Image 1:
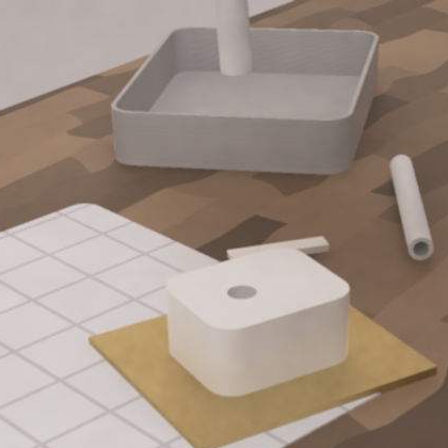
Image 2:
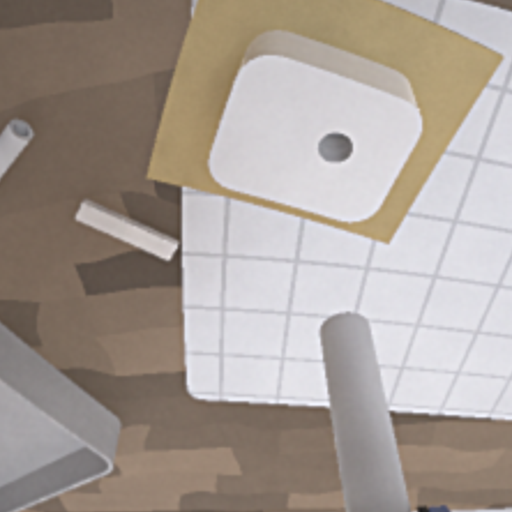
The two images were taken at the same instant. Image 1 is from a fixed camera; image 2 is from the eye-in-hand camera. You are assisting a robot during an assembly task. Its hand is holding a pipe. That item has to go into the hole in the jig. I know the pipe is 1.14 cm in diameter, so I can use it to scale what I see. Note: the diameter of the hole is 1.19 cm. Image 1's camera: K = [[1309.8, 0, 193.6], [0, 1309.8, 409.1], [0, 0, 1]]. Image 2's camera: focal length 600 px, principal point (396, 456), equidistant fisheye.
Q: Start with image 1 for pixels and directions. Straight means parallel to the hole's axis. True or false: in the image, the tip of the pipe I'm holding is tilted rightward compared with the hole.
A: True
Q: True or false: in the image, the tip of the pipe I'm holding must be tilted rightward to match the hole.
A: False
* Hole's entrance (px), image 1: (241, 292)
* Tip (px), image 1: (236, 69)
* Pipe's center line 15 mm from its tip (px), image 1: (233, 28)
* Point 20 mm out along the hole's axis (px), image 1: (240, 245)
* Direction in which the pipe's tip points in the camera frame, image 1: [0.10, 0.80, 0.59]
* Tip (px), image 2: (344, 330)
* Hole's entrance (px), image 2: (335, 148)
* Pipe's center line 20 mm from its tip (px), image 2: (357, 399)
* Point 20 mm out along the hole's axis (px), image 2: (336, 176)
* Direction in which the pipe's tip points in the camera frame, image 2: [-0.18, -0.83, 0.53]
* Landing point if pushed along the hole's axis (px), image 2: (335, 147)
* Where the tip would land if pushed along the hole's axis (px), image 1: (242, 292)
